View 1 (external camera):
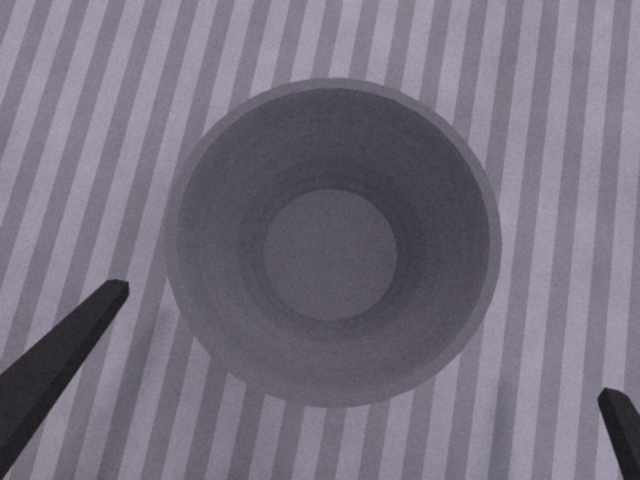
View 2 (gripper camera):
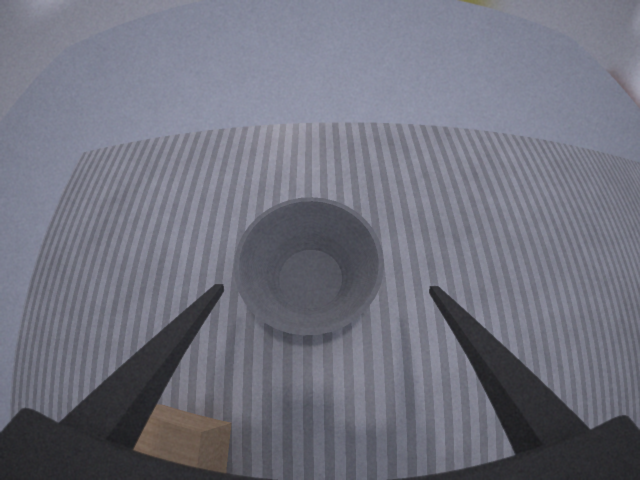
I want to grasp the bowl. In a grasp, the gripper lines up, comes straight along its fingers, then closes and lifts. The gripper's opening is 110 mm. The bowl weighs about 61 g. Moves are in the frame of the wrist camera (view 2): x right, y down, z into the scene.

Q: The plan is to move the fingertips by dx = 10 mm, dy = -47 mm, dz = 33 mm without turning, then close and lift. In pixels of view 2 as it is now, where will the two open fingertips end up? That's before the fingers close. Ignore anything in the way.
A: [254, 205] and [425, 207]

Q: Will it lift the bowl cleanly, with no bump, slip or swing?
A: No.
